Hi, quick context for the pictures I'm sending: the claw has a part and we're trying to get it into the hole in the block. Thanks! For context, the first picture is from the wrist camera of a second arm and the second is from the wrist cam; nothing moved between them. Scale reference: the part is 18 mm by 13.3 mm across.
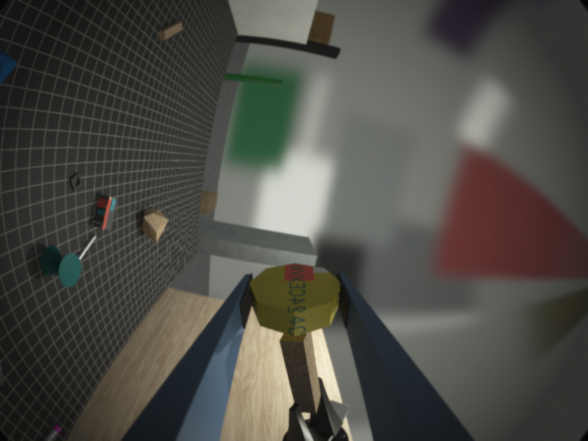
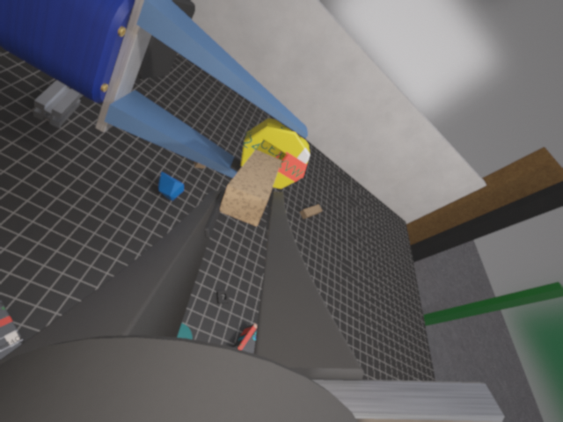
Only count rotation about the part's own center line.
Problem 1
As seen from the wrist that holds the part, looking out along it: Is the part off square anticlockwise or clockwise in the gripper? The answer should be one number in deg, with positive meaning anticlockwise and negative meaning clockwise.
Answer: -21
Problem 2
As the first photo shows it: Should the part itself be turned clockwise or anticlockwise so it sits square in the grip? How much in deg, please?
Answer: 21° clockwise
